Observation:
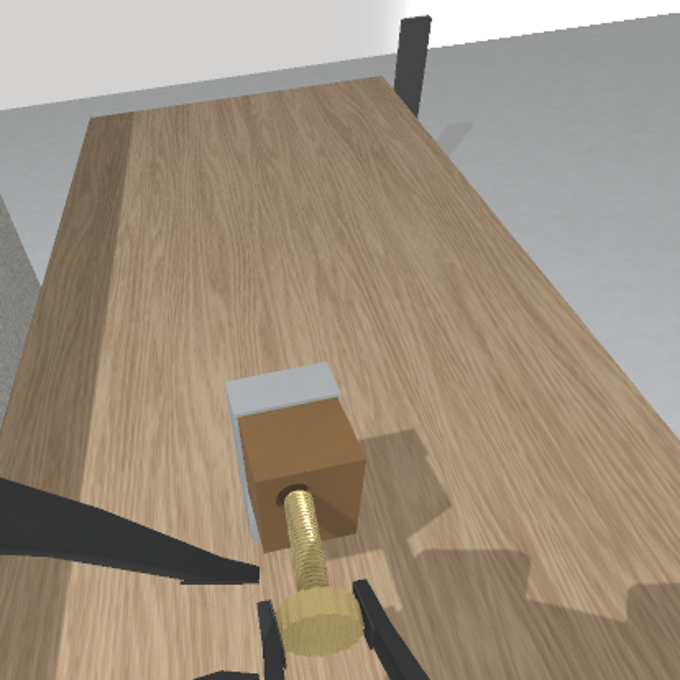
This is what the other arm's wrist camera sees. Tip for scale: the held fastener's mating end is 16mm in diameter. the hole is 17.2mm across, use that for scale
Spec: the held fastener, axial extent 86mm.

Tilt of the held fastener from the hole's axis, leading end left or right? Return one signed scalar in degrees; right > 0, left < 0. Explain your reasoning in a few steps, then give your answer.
Leading end at (298, 500)
50 mm back along its center line: (310, 572)
If it were straight, that would be at (322, 574)
The difference has a component of 11.1 px left
At about 2.06 px/mm, that's 11.1 / 2.06 = 5.4 mm
Its tail end leans asin(5.4 / 50) = 6° that way, so its leading end points right
So: 6

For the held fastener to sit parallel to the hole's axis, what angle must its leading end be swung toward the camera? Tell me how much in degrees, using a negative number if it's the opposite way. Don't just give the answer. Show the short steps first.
If it were straight, the held fastener would be seen about 50° from end-on
It's seen about 45° from end-on
Its tail end leans 50 - 45 = 5° toward the camera, so its leading end points away from the camera
So: 5

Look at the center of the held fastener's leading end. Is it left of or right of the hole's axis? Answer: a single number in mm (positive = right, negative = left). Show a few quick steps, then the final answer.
Leading end at (298, 500), hole at (294, 497)
Gap along the axis ≈ 2.8 mm
Pushed straight in, it lands at (297, 496)
Its miss has a component of 2.7 px right
Scale that way ≈ 1.83 px/mm
Offset = 2.7 / 1.83 = 1.5 mm
So: 1.5
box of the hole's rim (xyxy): [279, 486, 309, 508]
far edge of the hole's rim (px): (297, 507)
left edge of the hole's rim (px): (279, 502)
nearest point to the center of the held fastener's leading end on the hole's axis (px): (295, 501)
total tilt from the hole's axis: 8°
